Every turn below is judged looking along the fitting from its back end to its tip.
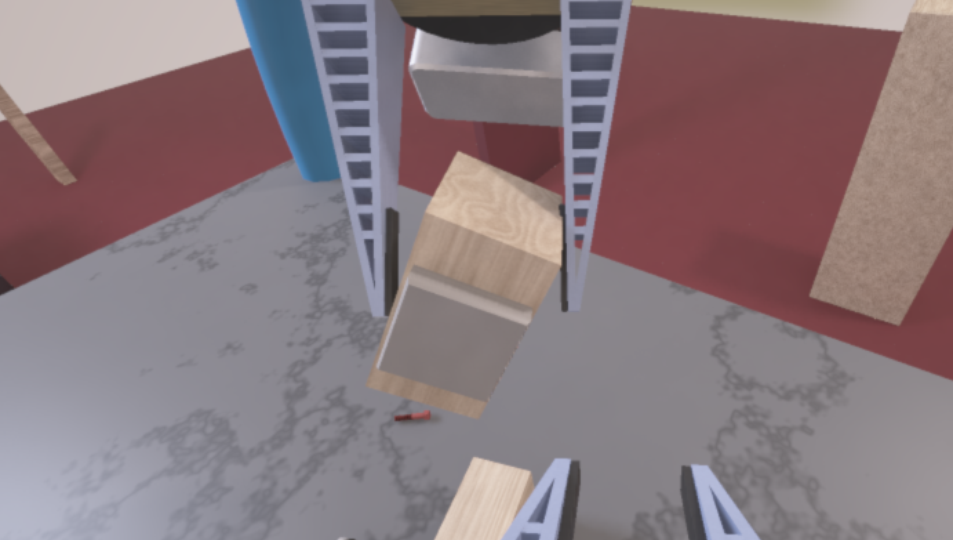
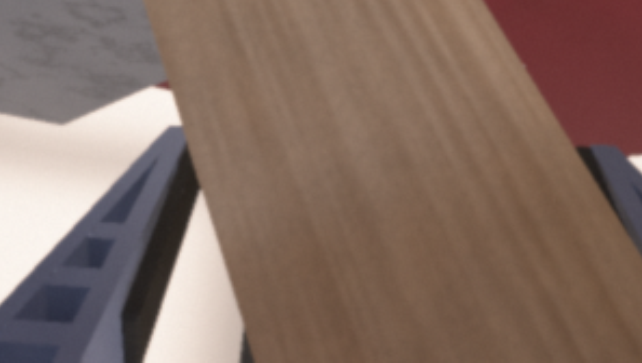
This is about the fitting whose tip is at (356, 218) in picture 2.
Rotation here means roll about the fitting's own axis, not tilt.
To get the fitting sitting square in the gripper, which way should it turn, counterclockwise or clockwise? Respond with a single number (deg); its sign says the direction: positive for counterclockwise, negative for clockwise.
-26
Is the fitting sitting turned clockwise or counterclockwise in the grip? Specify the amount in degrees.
26 degrees counterclockwise
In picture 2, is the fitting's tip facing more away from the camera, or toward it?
away
